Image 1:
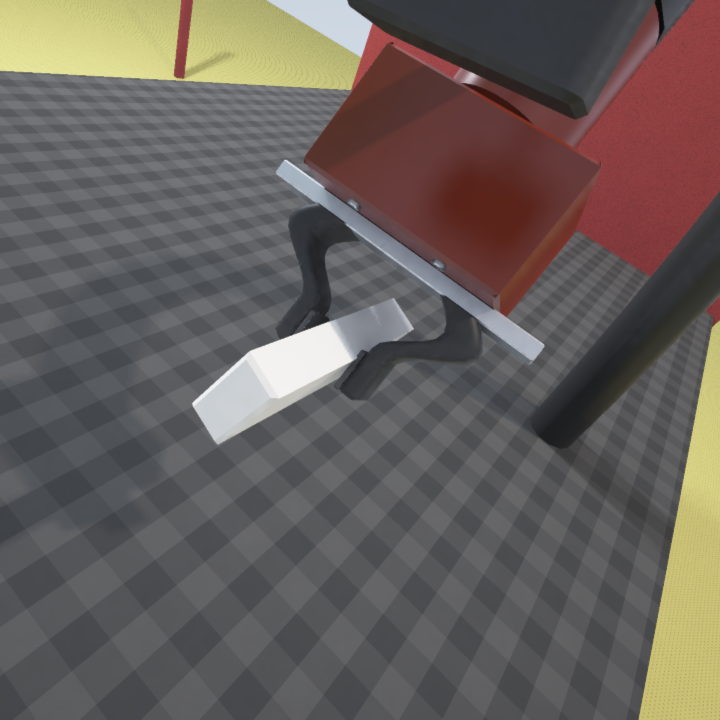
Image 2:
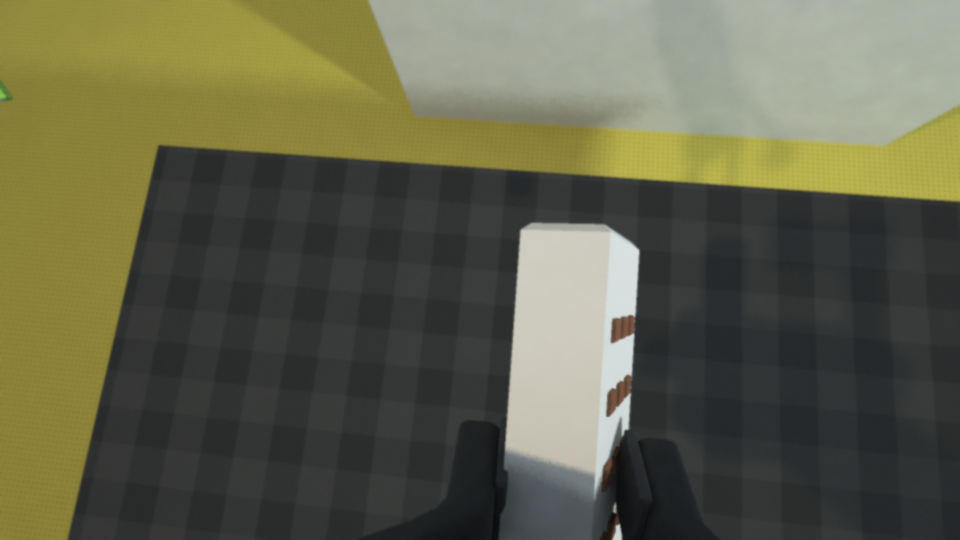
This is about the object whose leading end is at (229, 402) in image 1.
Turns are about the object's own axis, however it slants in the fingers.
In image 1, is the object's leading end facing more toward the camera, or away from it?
toward
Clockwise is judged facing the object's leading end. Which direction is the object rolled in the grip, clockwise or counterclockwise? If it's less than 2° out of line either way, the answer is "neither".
clockwise
